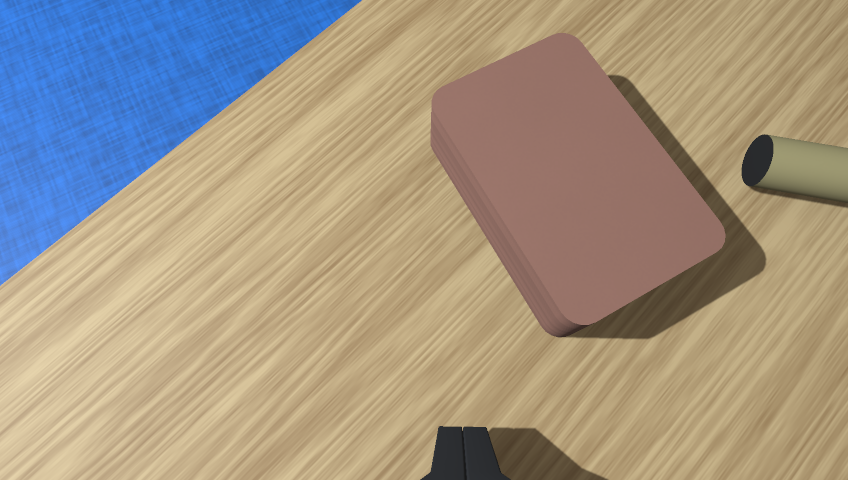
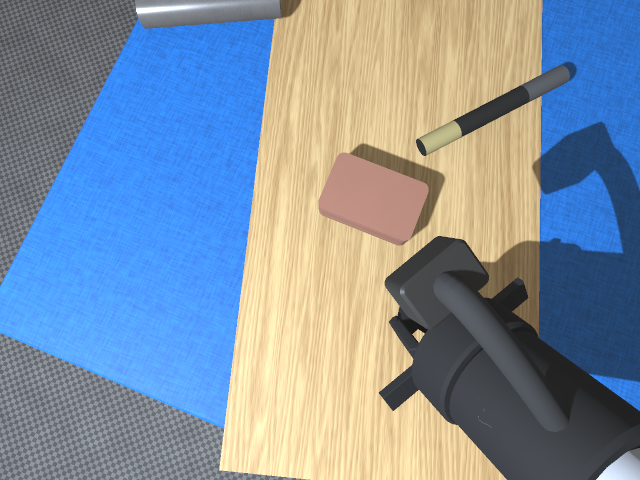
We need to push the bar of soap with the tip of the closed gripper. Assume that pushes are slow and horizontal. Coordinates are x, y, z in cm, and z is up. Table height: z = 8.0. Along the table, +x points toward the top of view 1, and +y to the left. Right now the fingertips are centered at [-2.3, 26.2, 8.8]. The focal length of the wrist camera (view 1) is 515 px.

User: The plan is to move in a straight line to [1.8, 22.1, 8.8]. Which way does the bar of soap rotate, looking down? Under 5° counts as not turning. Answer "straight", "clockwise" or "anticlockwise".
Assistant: anticlockwise
